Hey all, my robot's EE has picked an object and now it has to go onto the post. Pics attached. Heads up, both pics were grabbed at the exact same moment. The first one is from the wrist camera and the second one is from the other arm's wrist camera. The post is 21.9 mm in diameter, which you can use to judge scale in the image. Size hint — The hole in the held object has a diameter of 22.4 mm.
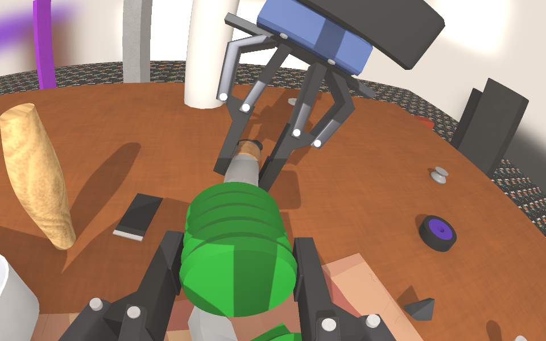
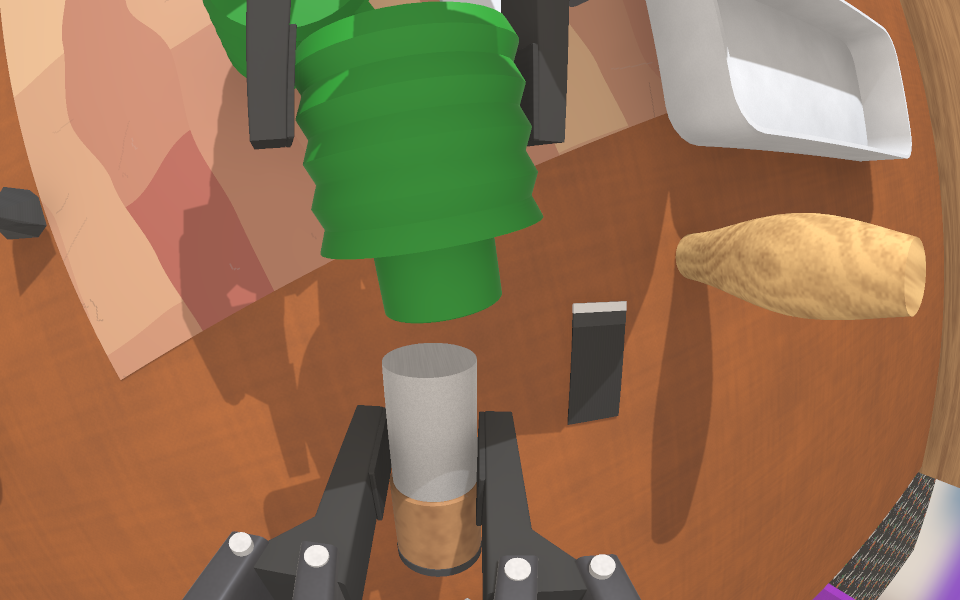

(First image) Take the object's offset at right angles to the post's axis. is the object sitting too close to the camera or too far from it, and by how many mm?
too close to the camera, 1.1 mm
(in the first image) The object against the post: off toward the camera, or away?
toward the camera
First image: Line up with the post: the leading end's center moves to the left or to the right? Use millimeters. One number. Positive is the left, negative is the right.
-3.4
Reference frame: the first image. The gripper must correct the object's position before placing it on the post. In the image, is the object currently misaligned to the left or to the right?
To the left
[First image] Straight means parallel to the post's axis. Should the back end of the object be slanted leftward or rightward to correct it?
It should be slanted leftward.
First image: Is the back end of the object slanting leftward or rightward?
It slants rightward.
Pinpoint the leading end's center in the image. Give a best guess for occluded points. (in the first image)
[231, 204]
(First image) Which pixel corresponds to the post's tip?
[239, 193]
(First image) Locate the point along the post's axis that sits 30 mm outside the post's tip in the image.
[234, 225]
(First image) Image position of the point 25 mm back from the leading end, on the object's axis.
[234, 234]
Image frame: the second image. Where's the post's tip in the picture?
[429, 358]
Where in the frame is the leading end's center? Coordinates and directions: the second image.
[443, 301]
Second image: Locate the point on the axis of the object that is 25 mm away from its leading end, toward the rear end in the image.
[424, 188]
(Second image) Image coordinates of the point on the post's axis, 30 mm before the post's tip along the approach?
[425, 227]
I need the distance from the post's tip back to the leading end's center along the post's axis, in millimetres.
13.6
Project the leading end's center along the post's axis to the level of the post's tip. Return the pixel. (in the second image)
[444, 359]
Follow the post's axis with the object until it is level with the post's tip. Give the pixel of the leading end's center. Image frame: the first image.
[234, 191]
